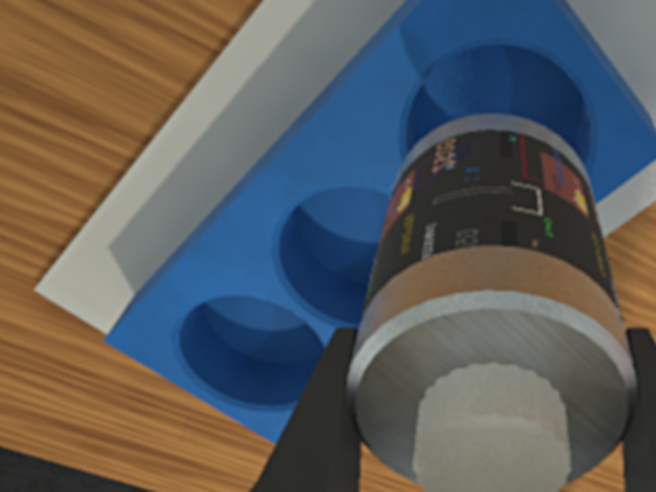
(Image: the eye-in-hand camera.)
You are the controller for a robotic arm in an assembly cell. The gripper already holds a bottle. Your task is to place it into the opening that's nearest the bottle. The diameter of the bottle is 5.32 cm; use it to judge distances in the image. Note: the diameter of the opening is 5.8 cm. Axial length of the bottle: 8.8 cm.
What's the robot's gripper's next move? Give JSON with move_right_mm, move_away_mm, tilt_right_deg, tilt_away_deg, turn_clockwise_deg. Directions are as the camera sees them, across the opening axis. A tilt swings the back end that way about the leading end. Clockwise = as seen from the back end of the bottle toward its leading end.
{"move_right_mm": 1.9, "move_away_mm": 0.0, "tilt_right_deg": 0, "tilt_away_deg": 0, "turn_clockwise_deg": 0}
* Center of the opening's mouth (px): (498, 146)
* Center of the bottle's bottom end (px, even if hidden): (492, 211)
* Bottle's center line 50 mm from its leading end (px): (492, 328)
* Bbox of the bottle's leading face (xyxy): [399, 119, 584, 287]
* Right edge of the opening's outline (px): (591, 145)
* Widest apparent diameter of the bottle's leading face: 185 px
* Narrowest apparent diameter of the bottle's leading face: 167 px
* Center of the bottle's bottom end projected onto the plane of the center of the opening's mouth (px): (492, 146)
